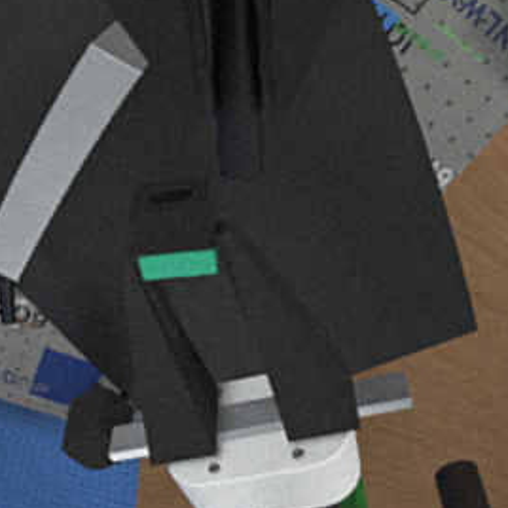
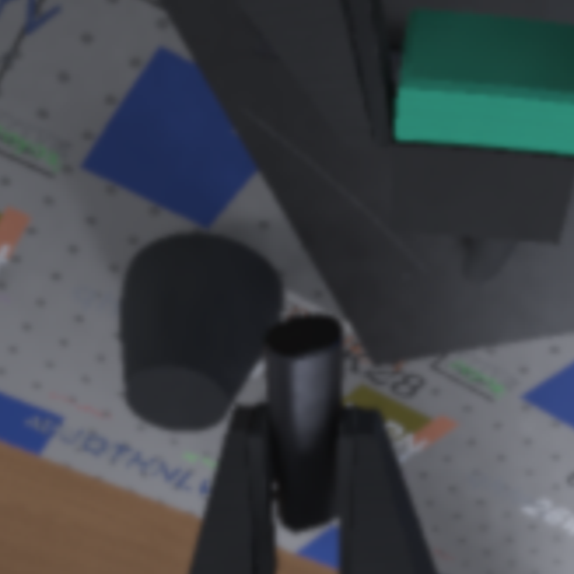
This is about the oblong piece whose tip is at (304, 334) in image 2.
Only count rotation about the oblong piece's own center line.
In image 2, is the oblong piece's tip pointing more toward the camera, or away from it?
toward
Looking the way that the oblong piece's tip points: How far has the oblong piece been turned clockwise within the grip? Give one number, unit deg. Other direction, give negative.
22
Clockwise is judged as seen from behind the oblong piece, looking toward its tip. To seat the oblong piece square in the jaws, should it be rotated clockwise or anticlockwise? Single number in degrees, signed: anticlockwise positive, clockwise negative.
22
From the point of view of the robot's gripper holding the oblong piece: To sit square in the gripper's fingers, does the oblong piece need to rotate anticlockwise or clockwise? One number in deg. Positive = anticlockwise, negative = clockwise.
22
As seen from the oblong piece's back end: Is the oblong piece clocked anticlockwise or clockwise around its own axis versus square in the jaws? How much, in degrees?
clockwise, 22°
